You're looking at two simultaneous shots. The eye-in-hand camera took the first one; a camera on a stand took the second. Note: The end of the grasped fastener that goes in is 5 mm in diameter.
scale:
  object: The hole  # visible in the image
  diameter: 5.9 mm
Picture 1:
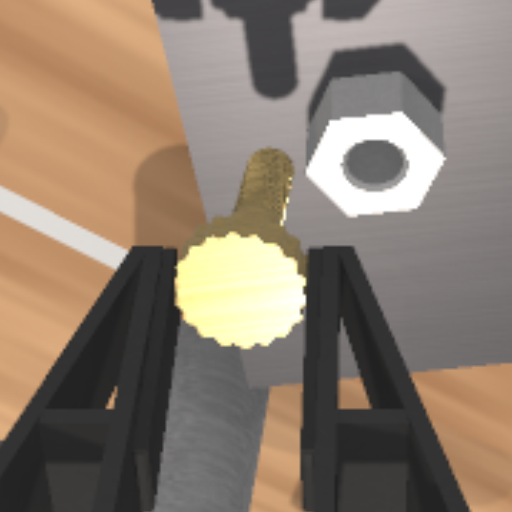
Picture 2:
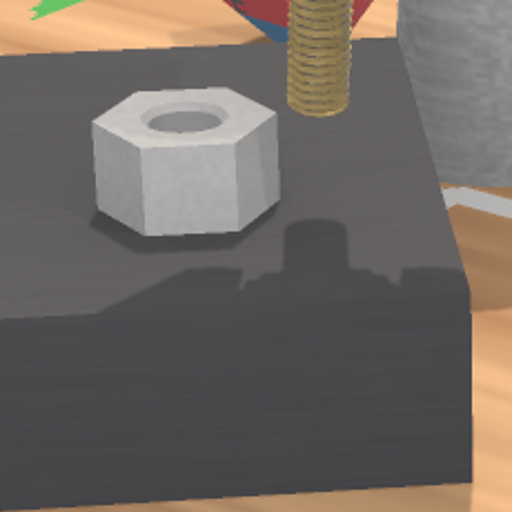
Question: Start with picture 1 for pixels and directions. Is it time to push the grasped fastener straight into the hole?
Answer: Not yet. Swing the grasped fastener's rear end 4.4° right and 9.1° away from the camera, pivoting on its tip. Move the grasped fastener 10.6 mm right and 0.5 mm away from the camera. Then push it straight in.

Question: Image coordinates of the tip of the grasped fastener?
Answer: [270, 168]

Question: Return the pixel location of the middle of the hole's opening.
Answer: [374, 165]

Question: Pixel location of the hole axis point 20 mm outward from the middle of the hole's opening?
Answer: [376, 299]

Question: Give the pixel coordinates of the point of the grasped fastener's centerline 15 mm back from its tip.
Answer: [251, 245]

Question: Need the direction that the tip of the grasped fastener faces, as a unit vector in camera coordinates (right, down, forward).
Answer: [0.07, -0.43, 0.90]

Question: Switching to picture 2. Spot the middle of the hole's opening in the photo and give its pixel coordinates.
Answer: [184, 117]

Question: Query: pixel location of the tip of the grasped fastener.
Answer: [317, 102]

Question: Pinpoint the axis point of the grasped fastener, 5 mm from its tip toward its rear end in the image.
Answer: [319, 45]

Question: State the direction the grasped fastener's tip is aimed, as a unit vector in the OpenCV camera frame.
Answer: [-0.06, 0.80, 0.60]

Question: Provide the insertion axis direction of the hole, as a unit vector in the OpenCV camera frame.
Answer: [0.01, 0.89, 0.46]

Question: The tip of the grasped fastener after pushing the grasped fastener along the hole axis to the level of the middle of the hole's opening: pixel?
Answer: [318, 121]

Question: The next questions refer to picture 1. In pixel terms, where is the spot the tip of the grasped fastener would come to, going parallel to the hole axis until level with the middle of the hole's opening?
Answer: [271, 158]
